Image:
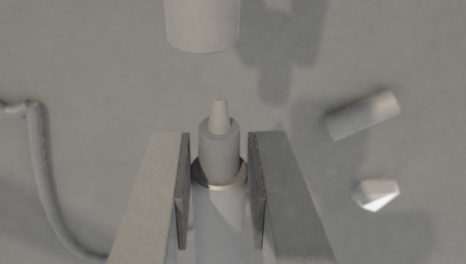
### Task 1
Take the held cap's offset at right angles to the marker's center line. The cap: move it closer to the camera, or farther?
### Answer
Closer
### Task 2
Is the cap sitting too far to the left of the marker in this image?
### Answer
Yes
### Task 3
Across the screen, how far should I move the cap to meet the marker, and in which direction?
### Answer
3.0 mm to the right
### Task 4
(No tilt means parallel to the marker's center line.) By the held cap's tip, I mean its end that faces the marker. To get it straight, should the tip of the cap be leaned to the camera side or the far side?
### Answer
Lean it 2° to the camera side.
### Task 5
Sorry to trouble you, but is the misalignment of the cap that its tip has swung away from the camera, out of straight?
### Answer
Yes
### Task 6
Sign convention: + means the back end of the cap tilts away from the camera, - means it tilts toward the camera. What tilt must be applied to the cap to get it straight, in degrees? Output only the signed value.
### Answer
+2
